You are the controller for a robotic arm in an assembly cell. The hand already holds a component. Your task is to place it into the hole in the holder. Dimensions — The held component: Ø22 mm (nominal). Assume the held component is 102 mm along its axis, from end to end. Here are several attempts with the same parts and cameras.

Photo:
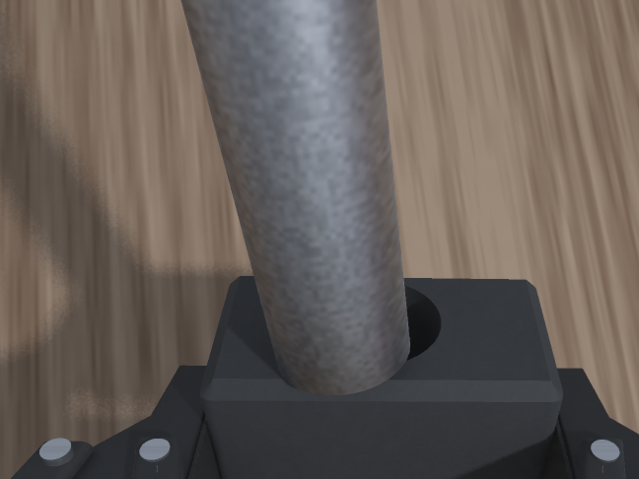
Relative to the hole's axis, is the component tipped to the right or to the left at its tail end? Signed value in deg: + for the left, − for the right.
6.0
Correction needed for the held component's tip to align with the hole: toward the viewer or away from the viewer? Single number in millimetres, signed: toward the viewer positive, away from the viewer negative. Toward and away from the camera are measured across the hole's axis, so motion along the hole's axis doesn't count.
-9
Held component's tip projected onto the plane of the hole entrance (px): (343,355)

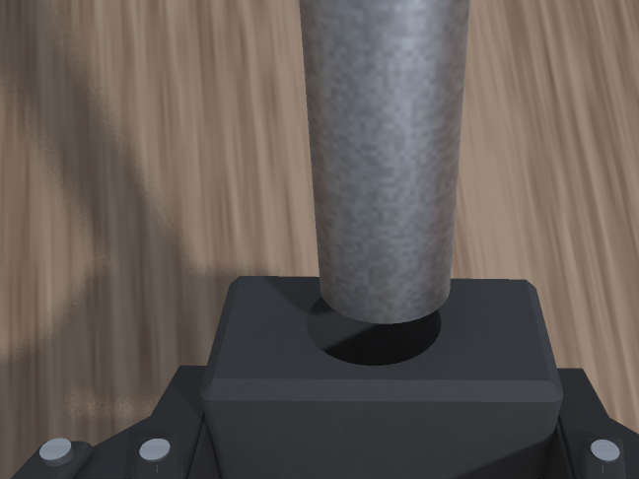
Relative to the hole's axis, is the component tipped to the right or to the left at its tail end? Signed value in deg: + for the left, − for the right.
0.5
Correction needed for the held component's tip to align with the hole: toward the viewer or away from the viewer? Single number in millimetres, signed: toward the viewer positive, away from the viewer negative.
1
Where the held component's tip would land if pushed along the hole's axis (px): (385,318)
